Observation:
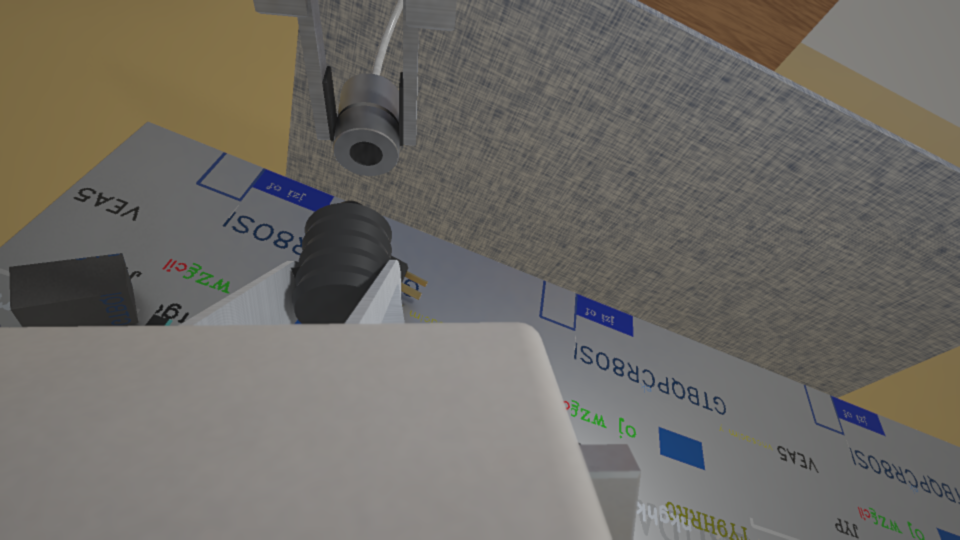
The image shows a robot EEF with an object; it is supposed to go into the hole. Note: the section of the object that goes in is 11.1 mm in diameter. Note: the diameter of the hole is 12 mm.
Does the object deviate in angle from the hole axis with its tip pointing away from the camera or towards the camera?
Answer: Away
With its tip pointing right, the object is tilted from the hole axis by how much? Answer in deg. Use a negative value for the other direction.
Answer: -1
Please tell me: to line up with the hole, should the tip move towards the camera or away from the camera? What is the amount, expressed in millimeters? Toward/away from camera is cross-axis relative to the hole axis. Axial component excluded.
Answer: Towards, 5.2 mm
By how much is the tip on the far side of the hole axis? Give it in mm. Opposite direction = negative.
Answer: +5.2
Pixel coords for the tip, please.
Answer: [351, 212]
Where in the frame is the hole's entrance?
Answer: [366, 154]
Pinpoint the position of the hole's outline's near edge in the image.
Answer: [367, 141]
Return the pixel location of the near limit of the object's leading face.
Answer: [352, 200]
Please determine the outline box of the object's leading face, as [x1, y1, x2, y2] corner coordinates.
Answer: [335, 200, 366, 223]
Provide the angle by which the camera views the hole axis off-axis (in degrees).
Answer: 45 degrees
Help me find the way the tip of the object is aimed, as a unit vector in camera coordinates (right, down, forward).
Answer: [-0.11, -0.75, 0.66]
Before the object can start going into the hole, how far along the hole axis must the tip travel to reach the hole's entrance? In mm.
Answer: 23.7 mm
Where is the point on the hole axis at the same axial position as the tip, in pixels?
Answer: [361, 203]
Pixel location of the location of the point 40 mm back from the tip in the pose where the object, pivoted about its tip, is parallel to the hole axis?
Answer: [339, 315]
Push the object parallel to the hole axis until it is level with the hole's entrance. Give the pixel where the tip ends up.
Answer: [356, 162]
